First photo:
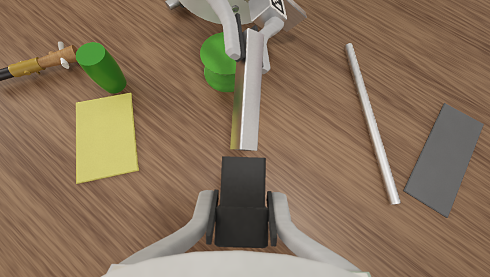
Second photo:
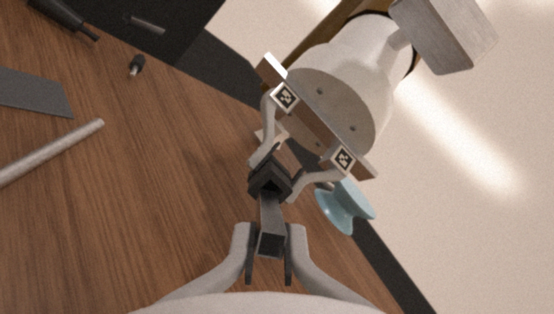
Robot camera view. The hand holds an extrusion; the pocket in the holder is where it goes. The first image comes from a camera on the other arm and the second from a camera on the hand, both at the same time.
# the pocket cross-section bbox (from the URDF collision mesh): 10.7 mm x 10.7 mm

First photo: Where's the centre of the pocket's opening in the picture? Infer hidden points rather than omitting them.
(243, 158)
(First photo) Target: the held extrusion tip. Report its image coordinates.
(243, 150)
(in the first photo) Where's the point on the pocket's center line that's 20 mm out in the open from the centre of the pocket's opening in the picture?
(245, 117)
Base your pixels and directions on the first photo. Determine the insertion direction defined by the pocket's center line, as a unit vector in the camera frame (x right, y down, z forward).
[-0.03, 0.99, -0.17]
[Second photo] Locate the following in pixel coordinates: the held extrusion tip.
(266, 198)
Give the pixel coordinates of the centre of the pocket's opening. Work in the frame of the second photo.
(270, 191)
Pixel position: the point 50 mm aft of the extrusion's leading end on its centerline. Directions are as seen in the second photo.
(270, 235)
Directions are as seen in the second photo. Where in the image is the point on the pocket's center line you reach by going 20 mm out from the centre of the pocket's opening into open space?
(270, 204)
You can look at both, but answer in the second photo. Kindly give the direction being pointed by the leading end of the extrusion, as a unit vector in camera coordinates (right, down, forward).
[-0.07, -0.14, 0.99]
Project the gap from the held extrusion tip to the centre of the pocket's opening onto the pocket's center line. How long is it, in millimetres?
4.6 mm
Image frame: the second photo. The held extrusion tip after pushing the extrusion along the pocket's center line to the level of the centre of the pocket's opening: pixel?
(266, 196)
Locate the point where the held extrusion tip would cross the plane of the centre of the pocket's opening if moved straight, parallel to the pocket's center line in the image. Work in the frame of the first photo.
(243, 159)
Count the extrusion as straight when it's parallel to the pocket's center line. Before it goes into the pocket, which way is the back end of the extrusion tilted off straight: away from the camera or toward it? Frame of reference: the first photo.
The back end is tilted 4.6° toward the camera.
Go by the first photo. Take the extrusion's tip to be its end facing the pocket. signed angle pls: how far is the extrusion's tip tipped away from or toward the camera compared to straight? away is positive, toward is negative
+4.6°
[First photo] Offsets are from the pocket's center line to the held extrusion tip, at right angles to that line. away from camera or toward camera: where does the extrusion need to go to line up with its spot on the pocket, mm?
toward camera, 3.5 mm
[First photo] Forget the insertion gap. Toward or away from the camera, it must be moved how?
Toward the camera
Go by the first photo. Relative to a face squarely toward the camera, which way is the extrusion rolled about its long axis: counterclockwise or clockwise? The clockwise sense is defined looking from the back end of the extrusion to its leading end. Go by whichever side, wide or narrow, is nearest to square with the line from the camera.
Counterclockwise
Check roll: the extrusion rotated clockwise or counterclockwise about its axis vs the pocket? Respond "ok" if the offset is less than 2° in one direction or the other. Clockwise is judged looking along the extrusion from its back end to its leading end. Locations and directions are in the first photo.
Counterclockwise
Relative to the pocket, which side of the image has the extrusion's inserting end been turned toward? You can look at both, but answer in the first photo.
Left
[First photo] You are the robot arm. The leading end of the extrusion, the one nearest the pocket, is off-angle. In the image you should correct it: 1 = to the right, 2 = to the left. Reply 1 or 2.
1
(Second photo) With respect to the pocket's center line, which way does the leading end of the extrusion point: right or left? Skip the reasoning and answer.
Left
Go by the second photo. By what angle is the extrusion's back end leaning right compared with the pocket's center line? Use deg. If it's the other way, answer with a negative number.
2.1
